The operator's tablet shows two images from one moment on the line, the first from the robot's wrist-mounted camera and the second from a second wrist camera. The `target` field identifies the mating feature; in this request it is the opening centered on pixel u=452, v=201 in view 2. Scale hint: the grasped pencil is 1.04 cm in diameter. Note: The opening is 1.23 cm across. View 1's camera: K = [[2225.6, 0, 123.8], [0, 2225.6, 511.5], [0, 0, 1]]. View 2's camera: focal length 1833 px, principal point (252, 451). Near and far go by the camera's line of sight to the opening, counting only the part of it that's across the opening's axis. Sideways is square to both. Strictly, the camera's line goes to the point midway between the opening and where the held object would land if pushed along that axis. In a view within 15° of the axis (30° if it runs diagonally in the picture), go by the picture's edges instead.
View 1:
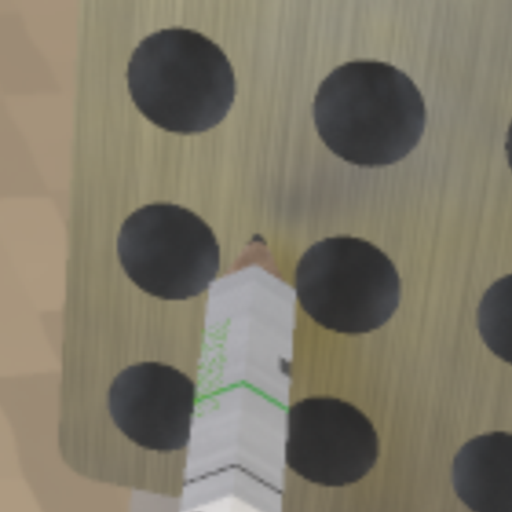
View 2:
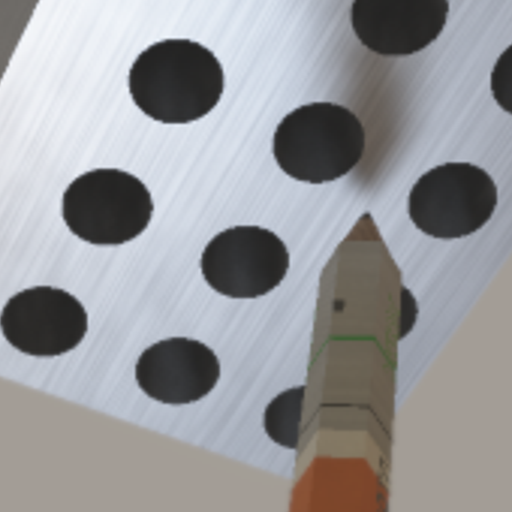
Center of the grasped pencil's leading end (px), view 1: (257, 238)
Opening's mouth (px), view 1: (168, 252)
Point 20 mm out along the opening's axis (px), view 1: (118, 334)
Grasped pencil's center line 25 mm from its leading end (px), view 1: (246, 353)
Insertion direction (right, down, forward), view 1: [0.28, -0.53, 0.80]
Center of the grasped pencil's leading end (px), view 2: (366, 215)
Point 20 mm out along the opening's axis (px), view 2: (476, 286)
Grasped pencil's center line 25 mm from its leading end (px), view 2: (357, 309)
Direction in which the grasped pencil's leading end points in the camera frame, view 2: [0.10, -0.57, 0.82]
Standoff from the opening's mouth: 3.0 mm
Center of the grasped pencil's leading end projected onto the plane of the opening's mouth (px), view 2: (364, 203)
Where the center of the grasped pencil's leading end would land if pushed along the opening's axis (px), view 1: (264, 226)
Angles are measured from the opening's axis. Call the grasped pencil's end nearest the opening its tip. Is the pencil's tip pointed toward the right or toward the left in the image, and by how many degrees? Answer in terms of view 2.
Toward the right, 8°
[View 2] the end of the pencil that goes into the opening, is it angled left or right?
right
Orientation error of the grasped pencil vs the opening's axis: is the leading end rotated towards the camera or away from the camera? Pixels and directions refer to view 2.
Away
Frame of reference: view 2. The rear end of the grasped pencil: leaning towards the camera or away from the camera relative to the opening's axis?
Towards
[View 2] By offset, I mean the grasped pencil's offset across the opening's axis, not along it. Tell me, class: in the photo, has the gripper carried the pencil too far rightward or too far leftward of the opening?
It has carried it too far leftward.
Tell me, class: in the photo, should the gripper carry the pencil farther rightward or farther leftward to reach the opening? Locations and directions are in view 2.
It should carry it farther rightward.
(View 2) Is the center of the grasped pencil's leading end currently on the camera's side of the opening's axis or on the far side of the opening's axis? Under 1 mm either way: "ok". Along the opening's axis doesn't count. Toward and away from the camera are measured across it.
Camera's side
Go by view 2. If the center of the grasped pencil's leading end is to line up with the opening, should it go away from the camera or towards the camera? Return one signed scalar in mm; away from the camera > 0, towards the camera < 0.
3.3
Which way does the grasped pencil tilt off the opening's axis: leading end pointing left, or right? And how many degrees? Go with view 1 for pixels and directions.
10° left
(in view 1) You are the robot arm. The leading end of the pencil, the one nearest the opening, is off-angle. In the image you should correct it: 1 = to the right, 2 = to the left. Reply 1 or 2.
1
